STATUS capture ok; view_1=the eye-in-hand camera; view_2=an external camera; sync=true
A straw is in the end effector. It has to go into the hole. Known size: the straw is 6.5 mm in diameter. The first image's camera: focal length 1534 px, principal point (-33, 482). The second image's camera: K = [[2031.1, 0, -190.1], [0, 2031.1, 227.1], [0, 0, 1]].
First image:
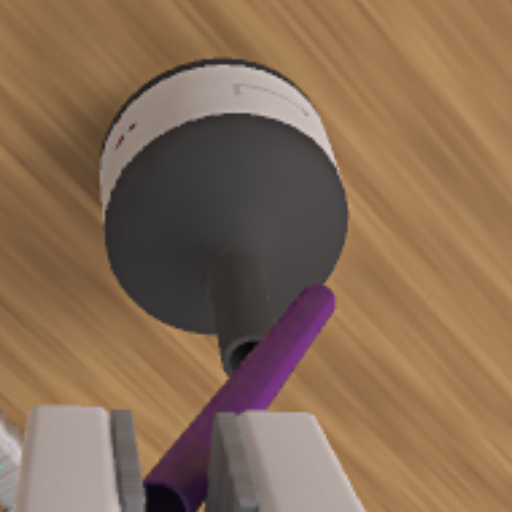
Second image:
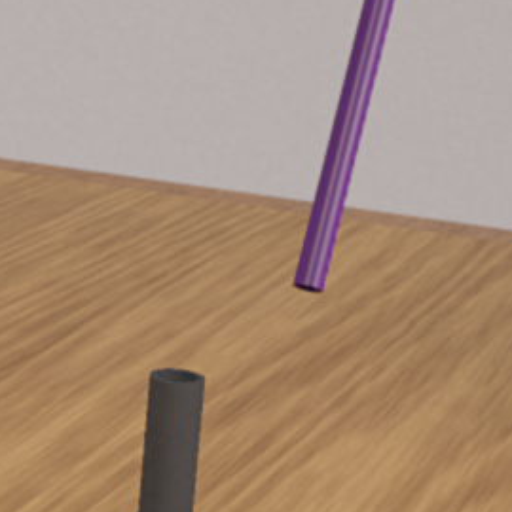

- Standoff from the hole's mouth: 19.8 mm
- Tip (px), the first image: (316, 302)
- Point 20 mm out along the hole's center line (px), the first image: (264, 421)
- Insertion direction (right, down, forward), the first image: [0.03, -0.63, 0.78]

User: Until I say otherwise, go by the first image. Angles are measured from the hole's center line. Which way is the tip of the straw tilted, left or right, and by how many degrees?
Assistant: Right, 10 degrees

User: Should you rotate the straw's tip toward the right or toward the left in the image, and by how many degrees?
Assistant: Toward the left, 10°

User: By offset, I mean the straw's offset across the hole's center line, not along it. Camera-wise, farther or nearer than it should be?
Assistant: Nearer

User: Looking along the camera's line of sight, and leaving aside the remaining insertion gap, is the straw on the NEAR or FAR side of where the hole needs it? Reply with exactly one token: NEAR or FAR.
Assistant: NEAR
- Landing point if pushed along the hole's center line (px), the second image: (298, 378)
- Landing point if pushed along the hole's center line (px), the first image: (300, 244)
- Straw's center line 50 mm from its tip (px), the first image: (272, 361)

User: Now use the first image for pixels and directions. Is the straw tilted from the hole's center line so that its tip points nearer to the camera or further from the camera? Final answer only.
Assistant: Further

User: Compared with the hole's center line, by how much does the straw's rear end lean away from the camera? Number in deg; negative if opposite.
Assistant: -26
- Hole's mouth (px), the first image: (252, 360)
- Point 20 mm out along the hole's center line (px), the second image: (185, 284)
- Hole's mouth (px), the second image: (177, 376)
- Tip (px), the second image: (307, 288)
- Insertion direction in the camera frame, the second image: [-0.05, 0.97, 0.22]

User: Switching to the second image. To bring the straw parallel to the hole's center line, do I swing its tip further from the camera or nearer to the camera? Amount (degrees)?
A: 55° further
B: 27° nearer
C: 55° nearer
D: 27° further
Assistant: D

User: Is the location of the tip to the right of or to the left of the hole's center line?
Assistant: Right
